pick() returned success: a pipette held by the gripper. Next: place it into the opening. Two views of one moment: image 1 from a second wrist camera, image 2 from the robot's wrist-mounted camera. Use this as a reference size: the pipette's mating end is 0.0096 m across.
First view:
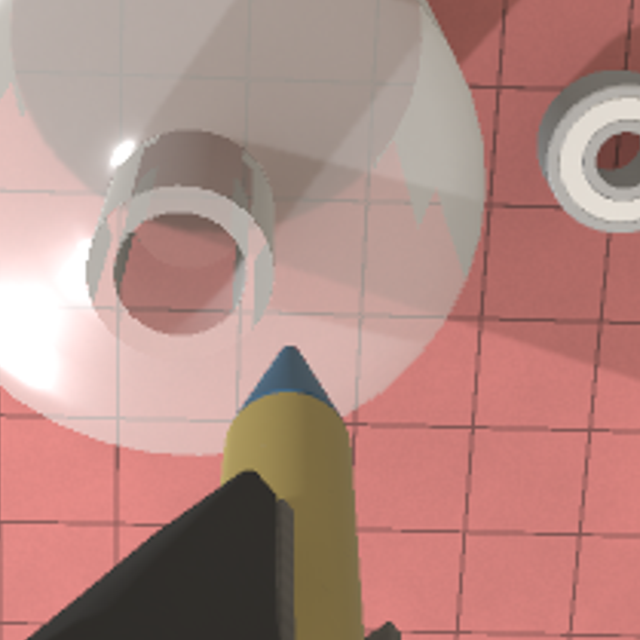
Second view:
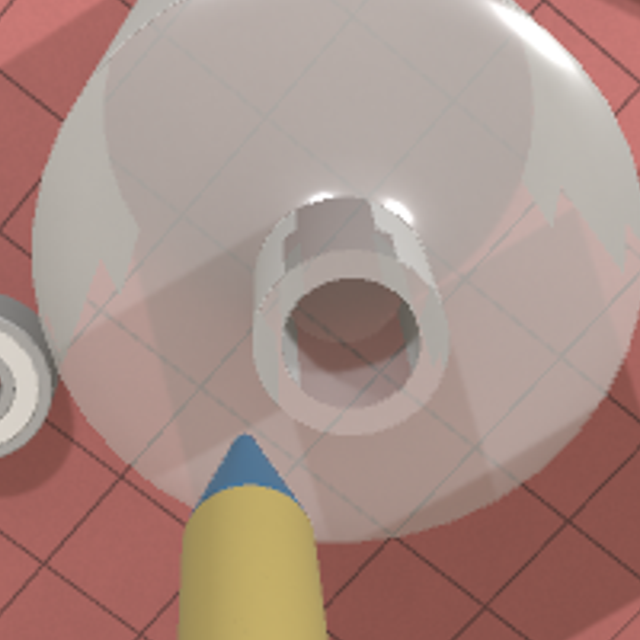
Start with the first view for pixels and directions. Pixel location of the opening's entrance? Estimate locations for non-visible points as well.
(179, 274)

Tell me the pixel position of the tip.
(289, 355)

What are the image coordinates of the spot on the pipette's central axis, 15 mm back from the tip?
(288, 439)

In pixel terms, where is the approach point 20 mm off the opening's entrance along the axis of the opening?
(163, 376)

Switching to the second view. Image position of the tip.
(244, 444)

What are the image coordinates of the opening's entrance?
(351, 344)

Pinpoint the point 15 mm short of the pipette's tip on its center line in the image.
(248, 533)

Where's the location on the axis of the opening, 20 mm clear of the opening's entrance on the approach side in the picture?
(365, 442)

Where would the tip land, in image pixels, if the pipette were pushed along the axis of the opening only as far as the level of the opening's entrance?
(246, 402)

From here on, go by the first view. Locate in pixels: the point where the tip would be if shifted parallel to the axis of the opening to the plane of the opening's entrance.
(288, 313)

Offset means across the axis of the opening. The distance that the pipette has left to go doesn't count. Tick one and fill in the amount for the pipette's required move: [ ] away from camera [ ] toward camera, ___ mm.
Toward camera, 3 mm

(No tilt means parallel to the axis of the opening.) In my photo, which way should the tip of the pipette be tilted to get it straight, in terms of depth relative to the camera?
Toward the camera

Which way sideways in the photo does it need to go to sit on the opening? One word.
left

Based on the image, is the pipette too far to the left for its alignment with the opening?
No
